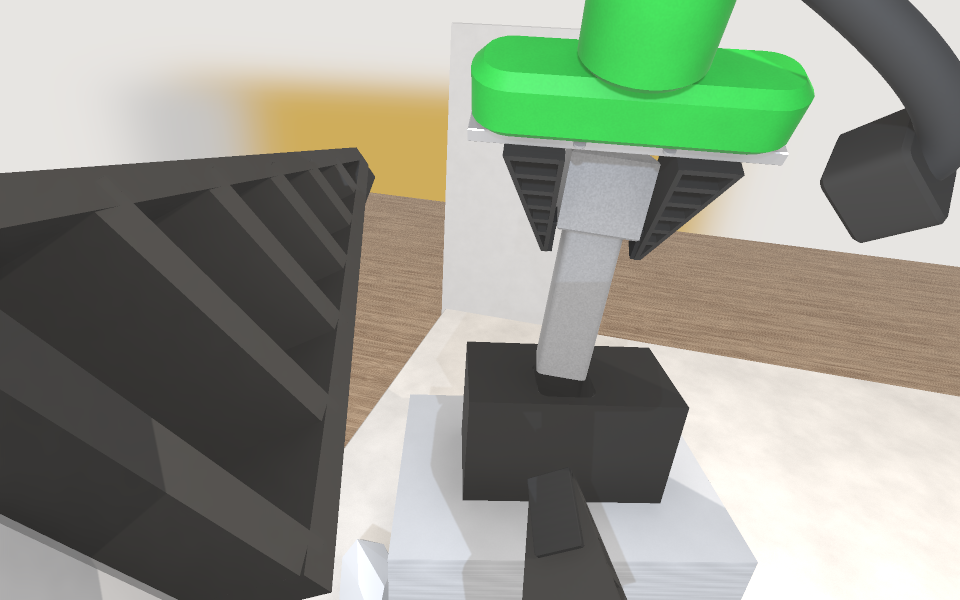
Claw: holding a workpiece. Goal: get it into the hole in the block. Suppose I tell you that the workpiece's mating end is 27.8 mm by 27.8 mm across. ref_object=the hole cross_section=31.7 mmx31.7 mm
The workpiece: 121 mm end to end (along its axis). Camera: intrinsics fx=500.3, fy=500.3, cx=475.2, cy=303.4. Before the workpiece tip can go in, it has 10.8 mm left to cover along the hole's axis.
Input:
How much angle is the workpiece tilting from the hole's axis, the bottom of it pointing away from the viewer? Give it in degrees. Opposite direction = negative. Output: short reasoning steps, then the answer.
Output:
Bottom at (560, 364)
50 mm back along its center line: (578, 285)
If it were straight, that would be at (572, 284)
The difference has a component of 0.7 px away from the viewer
At about 0.72 px/mm, that's 0.7 / 0.72 = 1.0 mm
Its upper end leans asin(1.0 / 50) = 1° that way, so its bottom points toward the viewer
Answer: -1

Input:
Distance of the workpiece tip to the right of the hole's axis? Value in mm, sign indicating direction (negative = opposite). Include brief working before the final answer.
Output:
Bottom at (560, 364), hole at (562, 379)
Gap along the axis ≈ 10.8 mm
Pushed straight in, it lands at (557, 379)
Its miss has a component of 5.1 px to the left
Scale that way ≈ 1.74 px/mm
Offset = 5.1 / 1.74 = 2.9 mm
Answer: -2.9

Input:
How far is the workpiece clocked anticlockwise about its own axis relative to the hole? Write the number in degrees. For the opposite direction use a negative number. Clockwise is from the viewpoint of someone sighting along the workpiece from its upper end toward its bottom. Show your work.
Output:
Across its bottom, its midline runs from (536, 360) to (584, 368)
Matched to the hole, that would run from (536, 362) to (583, 366)
So it's rolled about 9° clockwise
Answer: -9

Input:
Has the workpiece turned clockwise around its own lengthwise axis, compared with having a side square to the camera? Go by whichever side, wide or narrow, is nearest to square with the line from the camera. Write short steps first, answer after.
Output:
Across its bottom, its midline runs from (536, 360) to (584, 368)
Square to the camera, that would run from (536, 358) to (584, 370)
So it's rolled about 9° anticlockwise
Answer: No

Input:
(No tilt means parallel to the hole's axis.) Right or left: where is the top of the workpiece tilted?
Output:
right

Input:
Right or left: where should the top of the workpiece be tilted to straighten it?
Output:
left

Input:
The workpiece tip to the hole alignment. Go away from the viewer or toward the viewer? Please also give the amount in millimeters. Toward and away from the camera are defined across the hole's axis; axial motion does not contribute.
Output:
Away, 0.9 mm
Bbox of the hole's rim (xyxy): [532, 364, 596, 396]
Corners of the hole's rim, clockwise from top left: (532, 364), (583, 365), (596, 396), (540, 395)
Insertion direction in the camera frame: [-0.06, 0.90, 0.44]
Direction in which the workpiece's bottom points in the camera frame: [-0.13, 0.89, 0.43]
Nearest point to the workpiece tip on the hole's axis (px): (565, 364)
